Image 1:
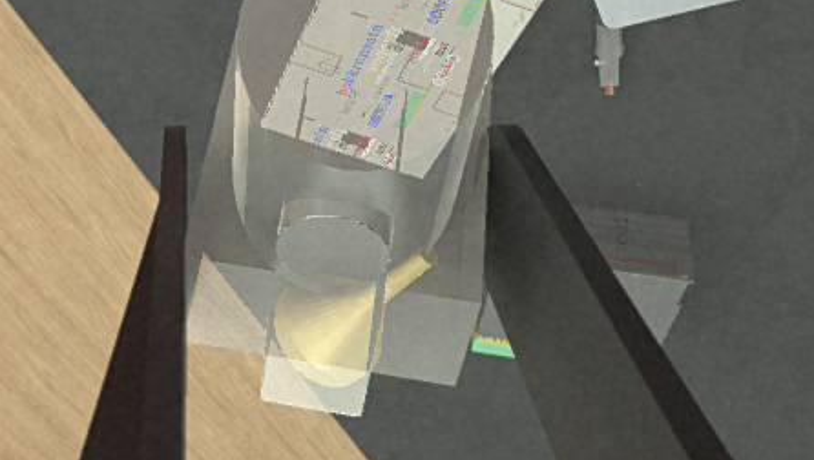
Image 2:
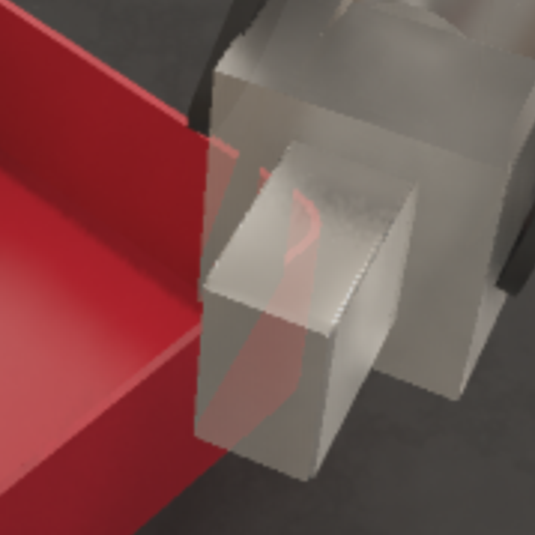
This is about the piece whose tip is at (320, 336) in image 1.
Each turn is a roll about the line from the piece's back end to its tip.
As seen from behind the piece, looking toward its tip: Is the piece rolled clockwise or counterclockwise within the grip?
clockwise
